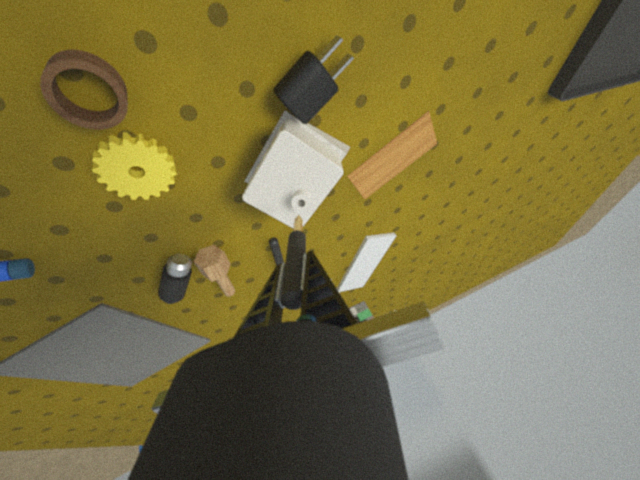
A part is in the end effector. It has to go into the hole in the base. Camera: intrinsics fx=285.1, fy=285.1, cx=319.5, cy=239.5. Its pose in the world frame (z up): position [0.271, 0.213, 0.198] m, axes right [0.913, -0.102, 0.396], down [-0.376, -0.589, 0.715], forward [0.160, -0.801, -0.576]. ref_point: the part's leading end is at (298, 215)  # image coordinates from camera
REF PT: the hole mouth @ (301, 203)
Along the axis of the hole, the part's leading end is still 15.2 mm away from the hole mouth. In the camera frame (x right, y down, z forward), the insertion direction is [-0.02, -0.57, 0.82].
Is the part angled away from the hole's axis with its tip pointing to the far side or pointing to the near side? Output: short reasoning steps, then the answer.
If it were straight, the part would be seen about 30° from end-on
It's seen about 25° from end-on
Its rear end leans 30 - 25 = 5° to the near side, so its tip points to the far side
=> far side

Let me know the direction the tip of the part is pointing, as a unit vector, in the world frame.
[0.29, -0.40, -0.87]

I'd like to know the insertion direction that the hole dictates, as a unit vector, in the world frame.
[0.33, -0.32, -0.89]
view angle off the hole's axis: 27 degrees
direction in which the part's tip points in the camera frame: [-0.04, -0.50, 0.87]
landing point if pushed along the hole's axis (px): (299, 203)
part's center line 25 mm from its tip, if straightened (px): (296, 238)
